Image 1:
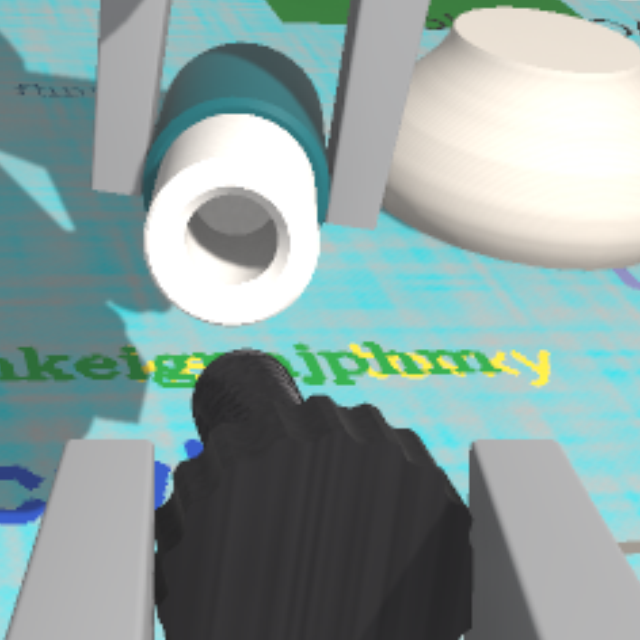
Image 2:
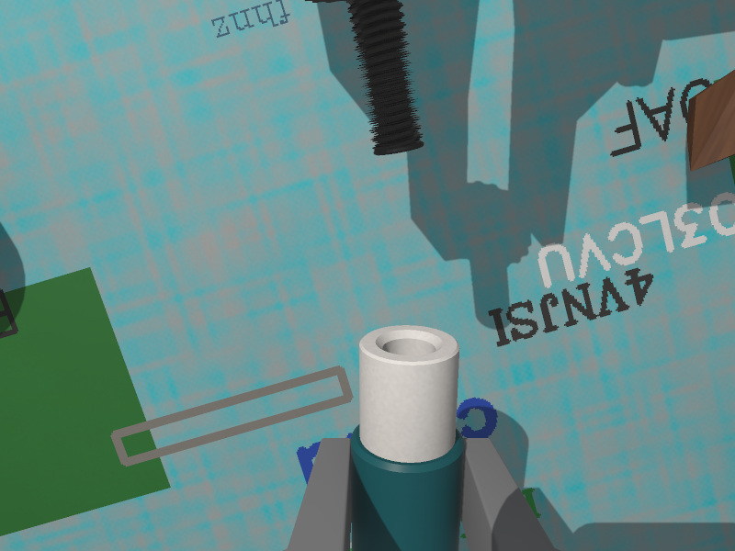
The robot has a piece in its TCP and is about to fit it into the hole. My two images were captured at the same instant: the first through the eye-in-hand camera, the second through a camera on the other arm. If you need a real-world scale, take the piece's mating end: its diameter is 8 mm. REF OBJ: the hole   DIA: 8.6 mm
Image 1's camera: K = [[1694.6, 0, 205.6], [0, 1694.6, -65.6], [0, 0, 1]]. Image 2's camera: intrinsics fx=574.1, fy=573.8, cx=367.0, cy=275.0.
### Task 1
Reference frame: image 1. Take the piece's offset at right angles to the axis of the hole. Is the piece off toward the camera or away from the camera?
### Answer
away from the camera
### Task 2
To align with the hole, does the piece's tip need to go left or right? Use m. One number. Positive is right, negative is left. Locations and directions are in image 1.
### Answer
-0.002
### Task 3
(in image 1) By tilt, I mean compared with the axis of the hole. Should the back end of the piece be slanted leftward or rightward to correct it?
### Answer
It should be slanted leftward.
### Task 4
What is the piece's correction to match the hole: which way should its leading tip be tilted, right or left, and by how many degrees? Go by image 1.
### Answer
Right, 11 degrees
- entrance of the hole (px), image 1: (230, 243)
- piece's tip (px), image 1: (243, 397)
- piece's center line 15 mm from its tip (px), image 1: (280, 488)
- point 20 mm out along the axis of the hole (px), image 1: (223, 323)
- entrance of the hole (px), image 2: (409, 342)
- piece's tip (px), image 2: (399, 150)
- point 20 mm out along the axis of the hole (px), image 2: (411, 219)
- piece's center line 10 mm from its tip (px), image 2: (387, 80)
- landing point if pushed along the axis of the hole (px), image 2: (396, 338)
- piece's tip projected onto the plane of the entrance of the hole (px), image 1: (250, 263)
